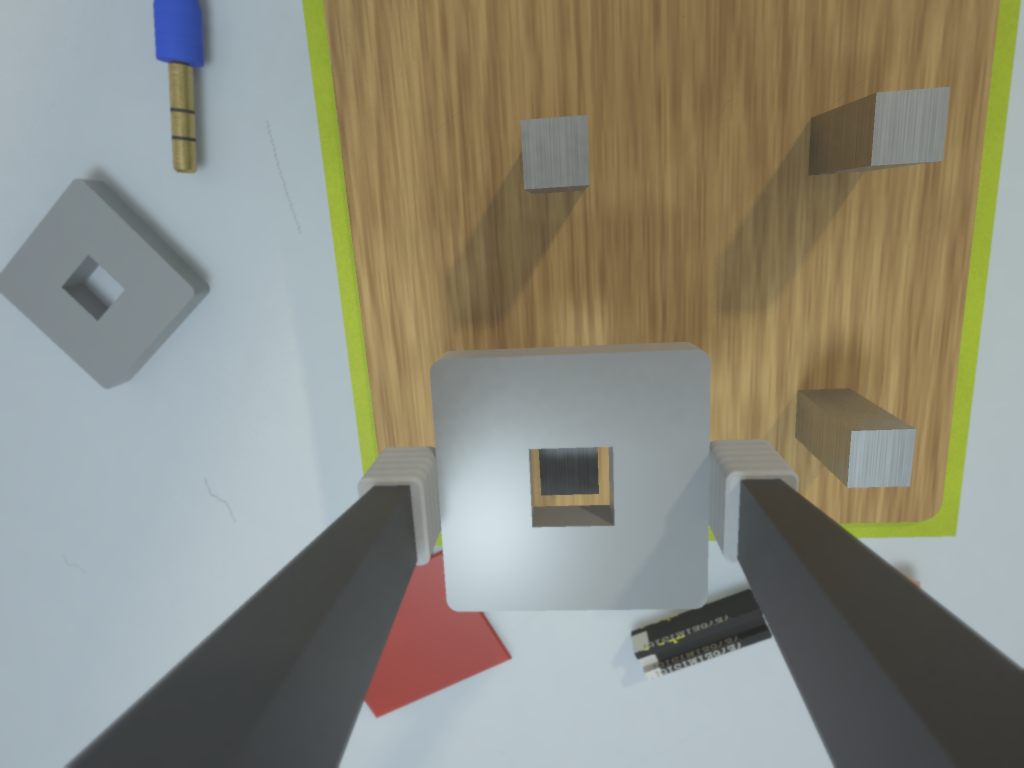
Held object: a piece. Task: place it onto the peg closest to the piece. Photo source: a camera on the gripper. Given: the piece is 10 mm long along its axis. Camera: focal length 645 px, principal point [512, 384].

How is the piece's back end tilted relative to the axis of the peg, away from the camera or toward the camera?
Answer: toward
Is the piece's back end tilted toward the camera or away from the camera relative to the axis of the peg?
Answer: toward
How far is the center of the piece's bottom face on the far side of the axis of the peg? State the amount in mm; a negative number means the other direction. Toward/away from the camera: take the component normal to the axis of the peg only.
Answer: -4.4
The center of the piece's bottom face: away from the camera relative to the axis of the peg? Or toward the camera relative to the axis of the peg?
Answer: toward
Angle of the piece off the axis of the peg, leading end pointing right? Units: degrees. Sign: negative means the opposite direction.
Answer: -1
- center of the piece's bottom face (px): [570, 469]
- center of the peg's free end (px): [568, 467]
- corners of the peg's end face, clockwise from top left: [538, 441], [597, 439], [599, 494], [541, 495]
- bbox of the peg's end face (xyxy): [538, 439, 599, 495]
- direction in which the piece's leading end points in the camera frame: [0.06, -0.20, 0.98]
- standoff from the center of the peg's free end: 11.6 mm
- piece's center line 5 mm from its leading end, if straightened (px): [570, 480]
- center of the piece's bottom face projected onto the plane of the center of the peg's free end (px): [569, 448]
